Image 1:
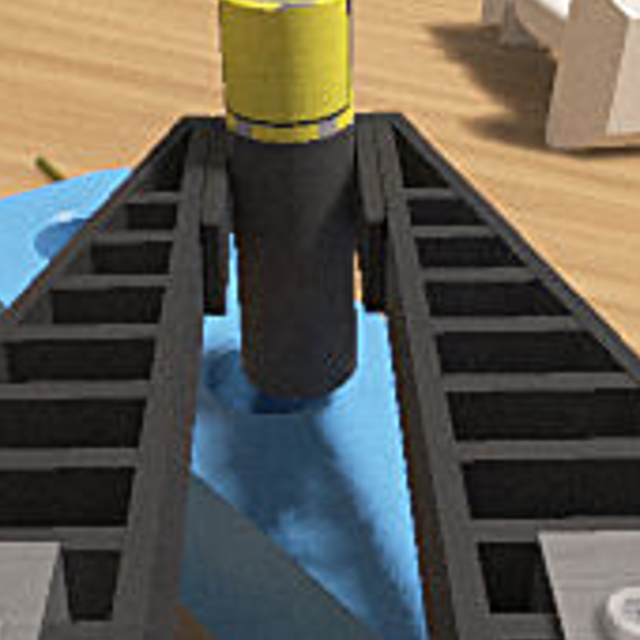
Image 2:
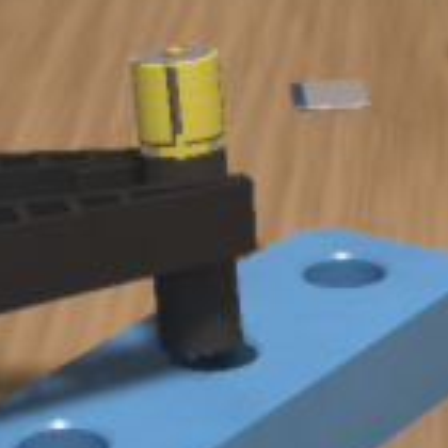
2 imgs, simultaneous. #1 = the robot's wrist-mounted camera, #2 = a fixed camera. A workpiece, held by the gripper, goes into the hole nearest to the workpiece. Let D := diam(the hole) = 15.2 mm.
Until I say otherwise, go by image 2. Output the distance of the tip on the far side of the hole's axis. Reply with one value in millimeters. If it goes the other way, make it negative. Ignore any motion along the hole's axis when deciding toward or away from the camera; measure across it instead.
-4.4
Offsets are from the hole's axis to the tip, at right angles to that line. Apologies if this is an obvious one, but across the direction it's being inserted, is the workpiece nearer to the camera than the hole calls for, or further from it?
nearer
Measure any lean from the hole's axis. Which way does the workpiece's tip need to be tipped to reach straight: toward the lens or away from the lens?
Away from the lens, by 6°.
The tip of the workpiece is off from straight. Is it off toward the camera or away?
toward
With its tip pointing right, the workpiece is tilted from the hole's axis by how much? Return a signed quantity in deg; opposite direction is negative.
3
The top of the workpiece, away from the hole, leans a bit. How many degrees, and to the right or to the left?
3° to the left
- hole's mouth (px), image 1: (266, 373)
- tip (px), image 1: (299, 365)
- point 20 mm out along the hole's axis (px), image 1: (278, 236)
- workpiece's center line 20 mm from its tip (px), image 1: (294, 226)
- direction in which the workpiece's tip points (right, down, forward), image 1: [0.04, 0.89, 0.46]
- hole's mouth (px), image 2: (212, 351)
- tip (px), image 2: (201, 343)
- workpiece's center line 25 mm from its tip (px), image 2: (187, 202)
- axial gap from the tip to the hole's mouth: 3.5 mm
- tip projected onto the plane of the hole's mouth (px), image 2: (202, 362)
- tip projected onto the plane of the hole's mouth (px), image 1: (297, 388)
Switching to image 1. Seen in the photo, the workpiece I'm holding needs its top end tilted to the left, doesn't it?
No
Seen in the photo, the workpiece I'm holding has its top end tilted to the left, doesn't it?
Yes
